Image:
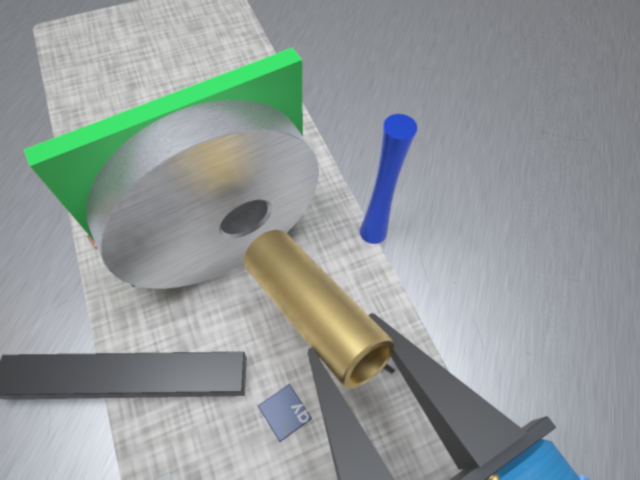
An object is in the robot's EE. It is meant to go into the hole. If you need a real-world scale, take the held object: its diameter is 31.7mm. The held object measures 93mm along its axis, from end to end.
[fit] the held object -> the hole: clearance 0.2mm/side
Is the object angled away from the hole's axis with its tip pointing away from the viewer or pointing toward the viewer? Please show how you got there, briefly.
If it were straight, the object would be seen about 64° from end-on
It's seen about 50° from end-on
Its rear end leans 64 - 50 = 14° toward the viewer, so its tip points away from the viewer
Final answer: away

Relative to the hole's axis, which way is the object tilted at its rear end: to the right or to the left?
right

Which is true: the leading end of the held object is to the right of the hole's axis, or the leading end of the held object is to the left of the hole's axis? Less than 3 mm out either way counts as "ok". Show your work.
Tip at (267, 252), hole at (246, 219)
Gap along the axis ≈ 26.9 mm
Pushed straight in, it lands at (247, 218)
Its miss has a component of 1.5 px to the right
Scale that way ≈ 1.64 px/mm
Offset = 1.5 / 1.64 = 0.9 mm
Final answer: ok
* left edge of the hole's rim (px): (223, 233)
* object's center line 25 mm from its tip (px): (290, 277)
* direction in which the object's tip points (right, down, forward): [-0.57, -0.55, 0.60]
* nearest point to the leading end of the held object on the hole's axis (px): (266, 253)
